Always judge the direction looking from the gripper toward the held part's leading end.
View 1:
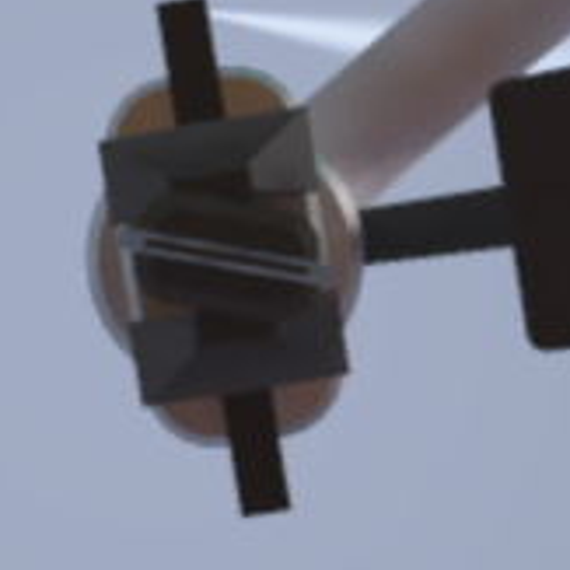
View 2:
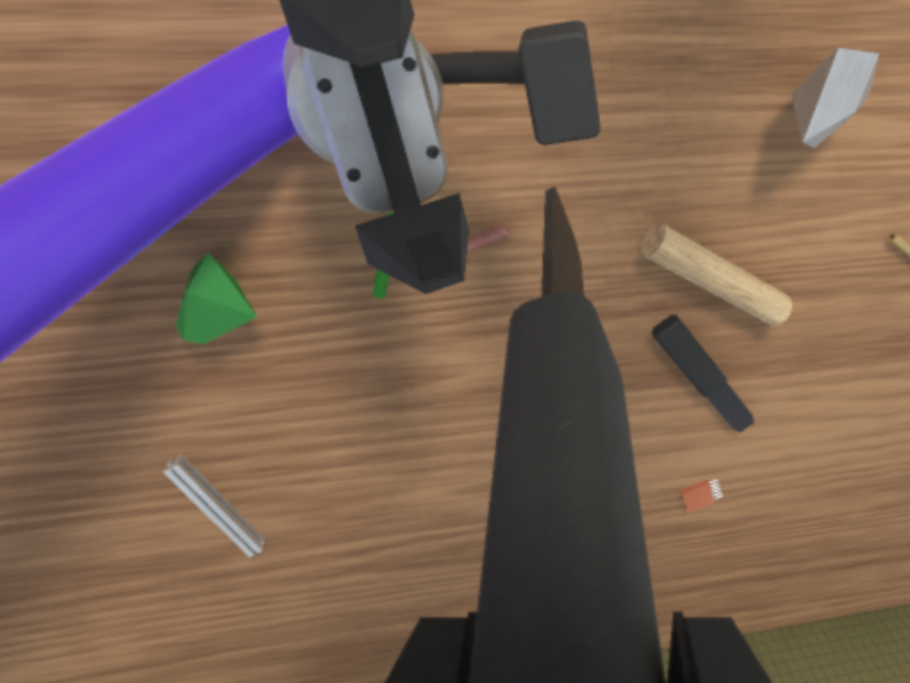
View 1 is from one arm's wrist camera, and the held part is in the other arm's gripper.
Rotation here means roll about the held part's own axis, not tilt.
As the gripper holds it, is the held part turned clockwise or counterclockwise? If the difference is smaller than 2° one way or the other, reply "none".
counterclockwise

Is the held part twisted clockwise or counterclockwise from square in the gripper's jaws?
counterclockwise
